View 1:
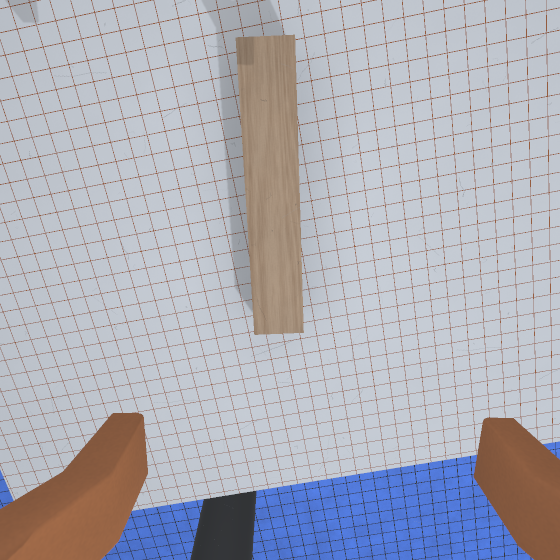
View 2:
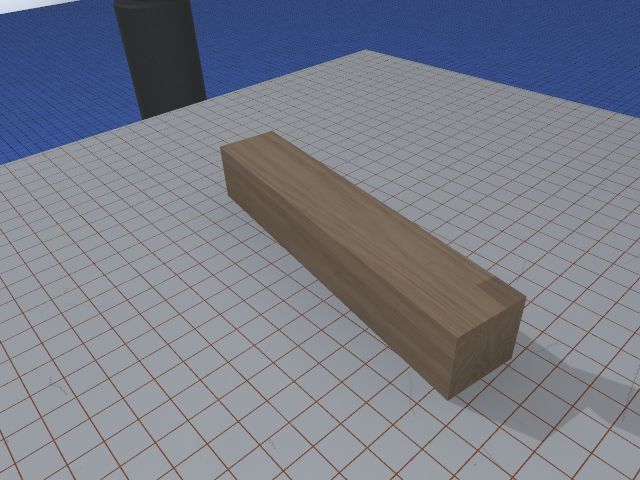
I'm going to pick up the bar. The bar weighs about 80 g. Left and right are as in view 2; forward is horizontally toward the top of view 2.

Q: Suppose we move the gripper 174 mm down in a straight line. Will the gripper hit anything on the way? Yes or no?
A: Yes
